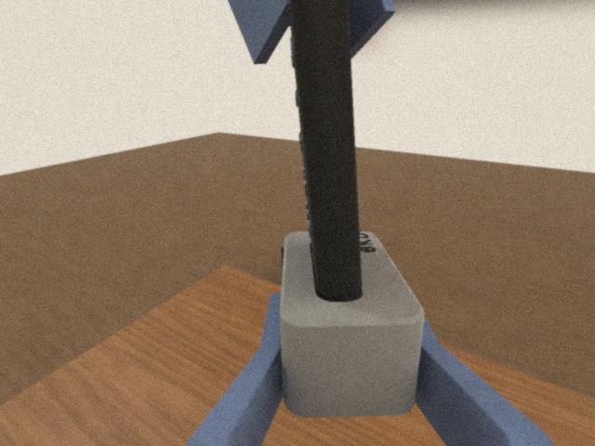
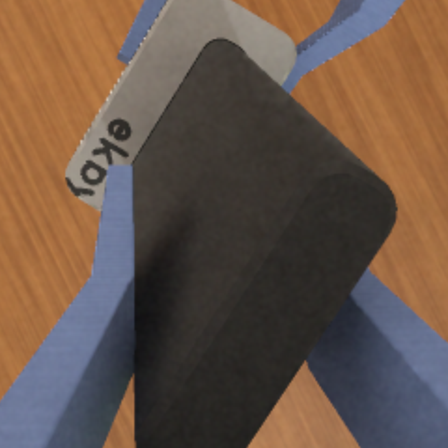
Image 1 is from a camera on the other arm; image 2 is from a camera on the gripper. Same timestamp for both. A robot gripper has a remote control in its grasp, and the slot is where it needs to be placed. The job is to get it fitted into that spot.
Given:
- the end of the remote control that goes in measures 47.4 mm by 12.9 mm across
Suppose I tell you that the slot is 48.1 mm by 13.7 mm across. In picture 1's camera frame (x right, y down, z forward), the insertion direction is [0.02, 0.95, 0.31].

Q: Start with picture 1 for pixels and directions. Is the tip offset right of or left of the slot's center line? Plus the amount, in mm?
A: 0.2 mm right
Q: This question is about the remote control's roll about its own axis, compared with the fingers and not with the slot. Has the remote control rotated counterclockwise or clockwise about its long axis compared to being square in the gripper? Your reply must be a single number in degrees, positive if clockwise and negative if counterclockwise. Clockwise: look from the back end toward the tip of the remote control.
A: 32
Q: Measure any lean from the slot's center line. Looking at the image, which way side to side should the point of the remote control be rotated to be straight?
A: Left
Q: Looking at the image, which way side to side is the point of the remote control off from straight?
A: Right
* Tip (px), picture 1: (332, 262)
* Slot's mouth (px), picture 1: (332, 264)
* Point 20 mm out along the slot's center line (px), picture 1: (332, 207)
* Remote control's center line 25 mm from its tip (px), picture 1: (327, 190)
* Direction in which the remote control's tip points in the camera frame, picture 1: [0.10, 0.95, 0.31]
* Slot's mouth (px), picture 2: (188, 118)
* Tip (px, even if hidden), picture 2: (187, 118)
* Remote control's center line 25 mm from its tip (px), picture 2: (197, 145)
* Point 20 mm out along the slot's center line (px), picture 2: (190, 135)
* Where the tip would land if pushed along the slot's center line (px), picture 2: (187, 118)
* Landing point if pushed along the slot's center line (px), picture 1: (332, 264)
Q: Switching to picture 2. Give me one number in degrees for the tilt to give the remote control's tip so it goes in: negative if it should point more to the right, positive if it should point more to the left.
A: -4°
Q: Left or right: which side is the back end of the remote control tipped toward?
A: Right
